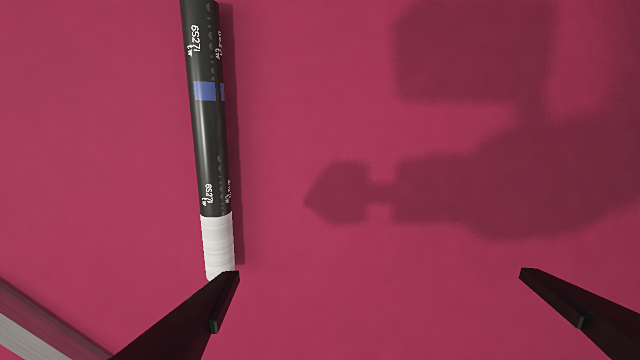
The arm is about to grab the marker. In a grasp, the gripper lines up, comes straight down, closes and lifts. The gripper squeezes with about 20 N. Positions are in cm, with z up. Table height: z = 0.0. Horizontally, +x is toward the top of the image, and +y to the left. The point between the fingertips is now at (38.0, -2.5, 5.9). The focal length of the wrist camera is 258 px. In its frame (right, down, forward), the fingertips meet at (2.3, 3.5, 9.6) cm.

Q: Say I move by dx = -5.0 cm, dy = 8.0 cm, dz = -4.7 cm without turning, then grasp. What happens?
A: The fingers miss it, and close on air.
